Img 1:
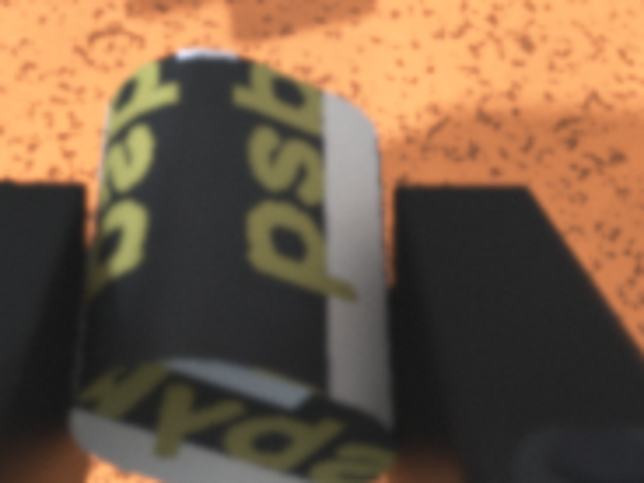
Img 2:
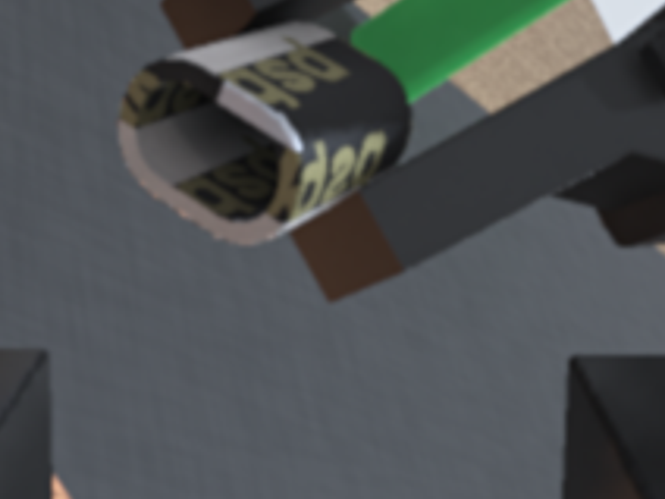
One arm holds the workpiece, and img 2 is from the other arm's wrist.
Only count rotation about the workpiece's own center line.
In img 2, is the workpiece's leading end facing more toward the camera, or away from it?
Toward
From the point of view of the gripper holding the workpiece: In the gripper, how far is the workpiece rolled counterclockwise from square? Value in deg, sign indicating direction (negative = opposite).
-32
